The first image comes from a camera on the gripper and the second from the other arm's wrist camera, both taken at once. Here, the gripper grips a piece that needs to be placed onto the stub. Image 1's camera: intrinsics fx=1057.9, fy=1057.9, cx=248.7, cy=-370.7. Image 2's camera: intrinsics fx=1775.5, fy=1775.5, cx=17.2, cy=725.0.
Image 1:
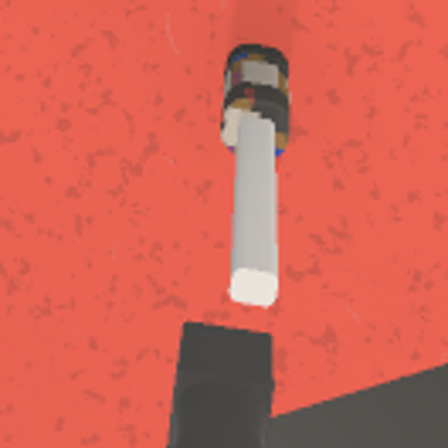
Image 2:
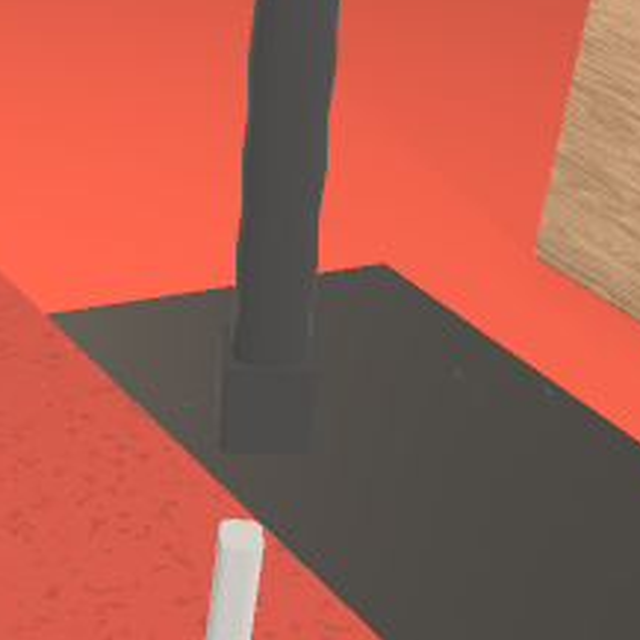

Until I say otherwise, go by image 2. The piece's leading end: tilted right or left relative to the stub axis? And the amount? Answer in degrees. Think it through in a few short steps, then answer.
Leading end at (263, 428)
30 mm back along its center line: (284, 154)
If it were straight, that would be at (300, 154)
The difference has a component of 15.7 px left
At about 10.26 px/mm, that's 15.7 / 10.26 = 1.5 mm
Its rear end leans asin(1.5 / 30) = 3° that way, so its leading end points right
Answer: 3° right
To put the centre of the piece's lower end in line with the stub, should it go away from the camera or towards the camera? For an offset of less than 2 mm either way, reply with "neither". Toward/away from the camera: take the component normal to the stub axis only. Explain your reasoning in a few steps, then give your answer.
Image 2: leading end at (263, 428), stub at (241, 534)
Image 1: leading end at (222, 364), stub at (253, 287)
Let g be the gap along the axis, d the offset away from image 2's camera, and s the offset to the right in image 2
s ≈ 0.8 mm
In image 2 it looks 11.7 mm out along the axis: 0.86 g + 0.51 d = 11.7
In image 1 it looks -3.9 mm across the axis (right is positive): 0.96 d - 0.26 s = -3.9
Solving: g = 15.9 mm, d = -3.8 mm
Answer: Away
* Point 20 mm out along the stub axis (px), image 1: (252, 391)
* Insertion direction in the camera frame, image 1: [0.01, -0.02, 1.00]
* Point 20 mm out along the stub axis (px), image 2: (262, 377)
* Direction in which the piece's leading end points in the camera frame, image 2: [0.01, 0.79, 0.61]
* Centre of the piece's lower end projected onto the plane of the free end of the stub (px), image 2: (246, 552)
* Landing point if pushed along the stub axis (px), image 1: (227, 285)
